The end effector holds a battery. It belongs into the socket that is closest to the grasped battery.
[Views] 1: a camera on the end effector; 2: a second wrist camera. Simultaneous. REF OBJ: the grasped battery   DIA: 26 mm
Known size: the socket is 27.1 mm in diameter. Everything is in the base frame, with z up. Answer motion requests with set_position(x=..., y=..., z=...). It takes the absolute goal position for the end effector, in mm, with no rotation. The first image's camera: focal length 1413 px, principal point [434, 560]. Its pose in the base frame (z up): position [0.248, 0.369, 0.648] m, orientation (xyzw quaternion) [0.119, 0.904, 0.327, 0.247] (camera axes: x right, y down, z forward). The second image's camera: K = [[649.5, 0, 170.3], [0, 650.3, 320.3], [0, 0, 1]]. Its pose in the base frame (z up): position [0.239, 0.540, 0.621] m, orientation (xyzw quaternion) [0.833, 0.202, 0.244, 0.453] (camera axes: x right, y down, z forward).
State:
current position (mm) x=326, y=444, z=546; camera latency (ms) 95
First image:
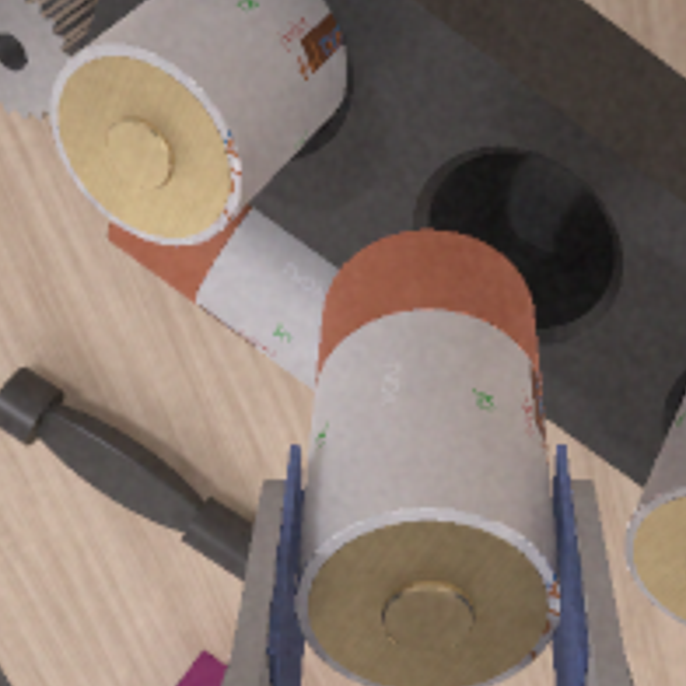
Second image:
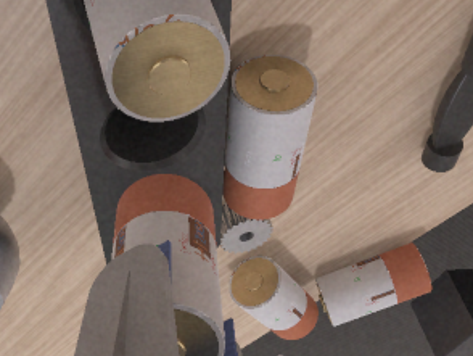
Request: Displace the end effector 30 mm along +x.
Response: set_position(x=356, y=444, z=546)
